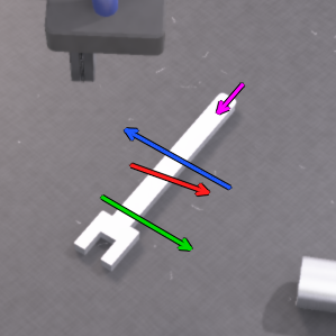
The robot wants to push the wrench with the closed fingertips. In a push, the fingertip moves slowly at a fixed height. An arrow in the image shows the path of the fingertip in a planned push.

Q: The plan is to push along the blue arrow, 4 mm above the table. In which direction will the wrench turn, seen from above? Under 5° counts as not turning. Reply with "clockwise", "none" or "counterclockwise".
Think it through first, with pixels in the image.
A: The push goes from (229, 187) to (126, 130).
In the image, it goes mostly left.
The center of mass is at (157, 182).
The push's line passes above the center of mass.
Pushing left, above the center of mass, turns it counterclockwise.
Answer: counterclockwise
